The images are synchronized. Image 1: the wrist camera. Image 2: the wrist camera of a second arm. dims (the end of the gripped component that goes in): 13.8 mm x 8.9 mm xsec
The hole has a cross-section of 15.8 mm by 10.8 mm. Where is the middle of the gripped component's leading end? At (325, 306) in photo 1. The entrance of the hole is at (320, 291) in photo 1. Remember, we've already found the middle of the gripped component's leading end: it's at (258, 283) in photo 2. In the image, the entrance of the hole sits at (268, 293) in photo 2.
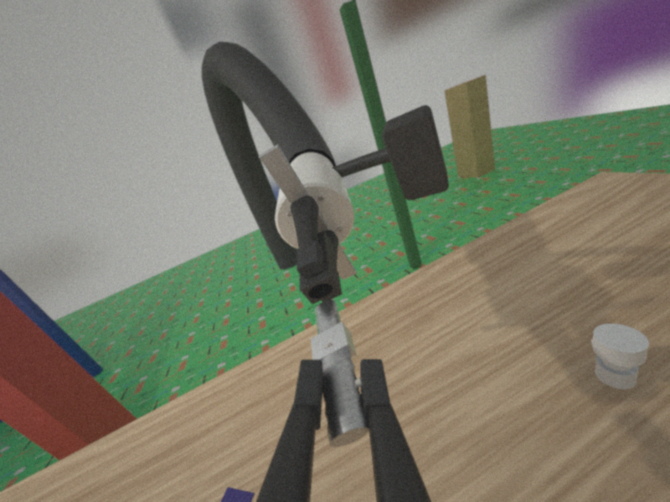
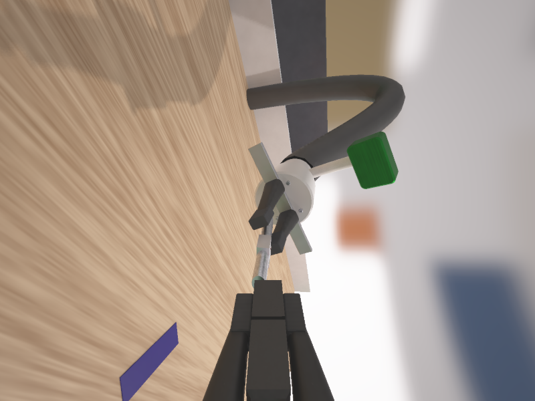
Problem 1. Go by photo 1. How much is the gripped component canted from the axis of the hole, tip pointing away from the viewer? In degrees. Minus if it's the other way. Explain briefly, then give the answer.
Tip at (325, 306)
50 mm back along its center line: (339, 384)
If it were straight, that would be at (334, 394)
The difference has a component of 7.5 px toward the viewer
At about 1.19 px/mm, that's 7.5 / 1.19 = 6.3 mm
Its rear end leans asin(6.3 / 50) = 7° that way, so its tip points away from the viewer
So: 7
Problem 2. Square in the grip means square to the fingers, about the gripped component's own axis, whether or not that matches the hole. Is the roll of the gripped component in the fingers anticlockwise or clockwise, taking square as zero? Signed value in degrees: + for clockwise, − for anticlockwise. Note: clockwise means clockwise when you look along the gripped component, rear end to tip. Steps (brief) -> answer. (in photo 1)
Across its tip, its midline runs from (316, 312) to (335, 301)
Square in the fingers, that would run from (314, 308) to (336, 305)
So it's rolled about 29° anticlockwise
So: -29
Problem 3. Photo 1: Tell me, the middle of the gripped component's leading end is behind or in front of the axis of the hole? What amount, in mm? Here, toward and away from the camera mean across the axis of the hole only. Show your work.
Photo 1: tip at (325, 306), hole at (320, 291)
Photo 2: tip at (258, 283), hole at (268, 293)
Let g be the gap along the axis, d the offset away from photo 1's camera, and s the offset to the right in photo 1
s ≈ 2.2 mm
In photo 1 it looks 9.1 mm out along the axis: 0.7 g + 0.72 d - 0.01 s = 9.1
In photo 2 it looks 5.3 mm out along the axis: 0.71 g - 0.29 d + 0.64 s = 5.3
Solving: g = 7.6 mm, d = 5.3 mm
So: Behind, 5.3 mm
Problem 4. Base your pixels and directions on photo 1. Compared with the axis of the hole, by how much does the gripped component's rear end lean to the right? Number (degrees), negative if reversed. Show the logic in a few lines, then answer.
Tip at (325, 306)
50 mm back along its center line: (339, 384)
If it were straight, that would be at (334, 394)
The difference has a component of 6.2 px to the right
At about 2.36 px/mm, that's 6.2 / 2.36 = 2.6 mm
Its rear end leans asin(2.6 / 50) = 3° that way, so its tip points to the left
So: 3
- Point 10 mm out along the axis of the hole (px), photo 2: (268, 280)
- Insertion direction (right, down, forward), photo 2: [0.00, 0.37, -0.93]
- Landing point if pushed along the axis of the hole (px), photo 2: (258, 293)
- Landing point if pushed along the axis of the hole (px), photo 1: (324, 297)
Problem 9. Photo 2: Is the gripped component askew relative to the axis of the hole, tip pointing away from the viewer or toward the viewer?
Away
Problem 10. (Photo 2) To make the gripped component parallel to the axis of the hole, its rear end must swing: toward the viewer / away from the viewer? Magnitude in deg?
Away, 6°
